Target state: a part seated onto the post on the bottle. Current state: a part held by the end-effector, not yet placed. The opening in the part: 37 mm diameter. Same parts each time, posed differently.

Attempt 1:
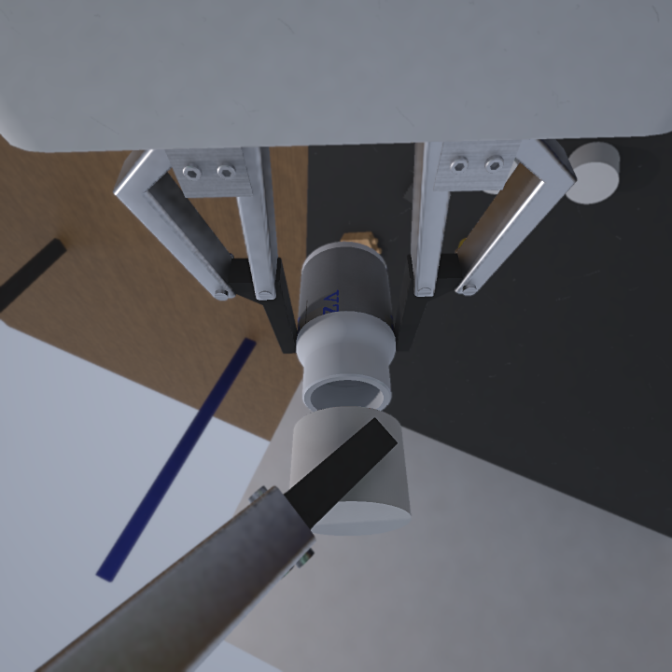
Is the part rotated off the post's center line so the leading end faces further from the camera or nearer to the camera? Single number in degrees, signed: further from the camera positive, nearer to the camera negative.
0

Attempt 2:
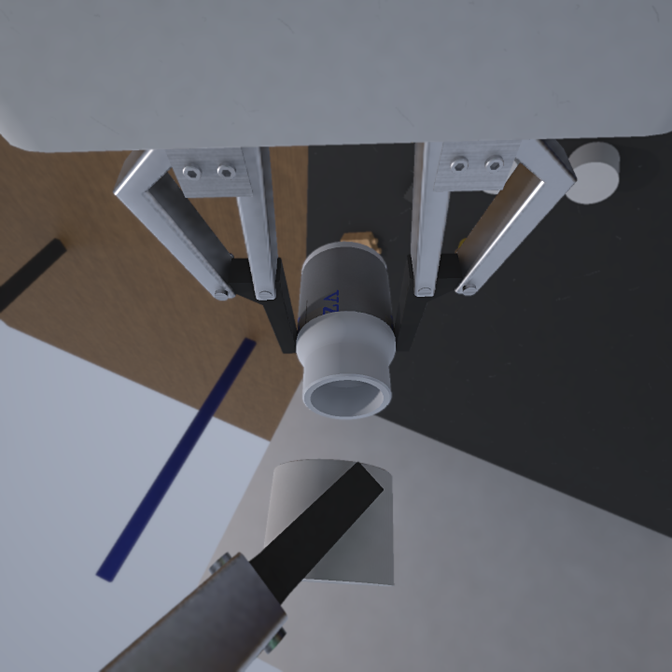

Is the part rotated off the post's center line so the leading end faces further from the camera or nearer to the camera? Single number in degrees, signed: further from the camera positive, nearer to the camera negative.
-7

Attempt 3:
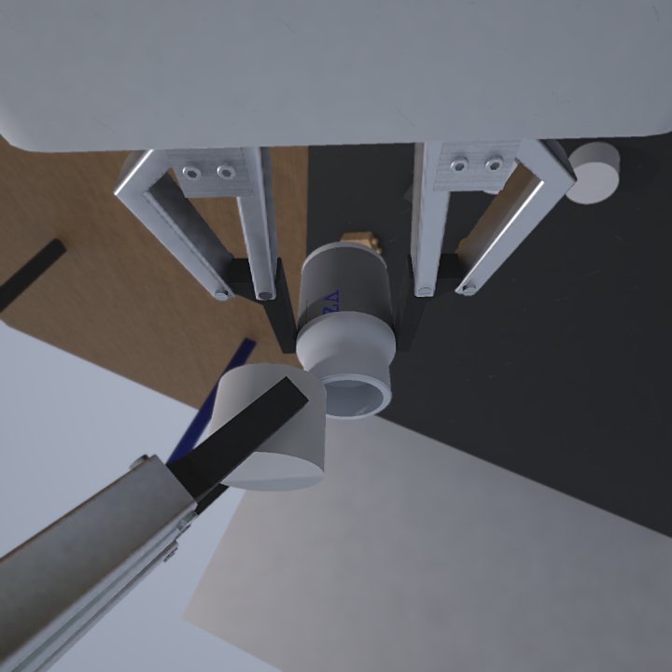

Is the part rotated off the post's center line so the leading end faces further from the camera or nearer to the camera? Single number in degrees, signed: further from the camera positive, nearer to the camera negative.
-2
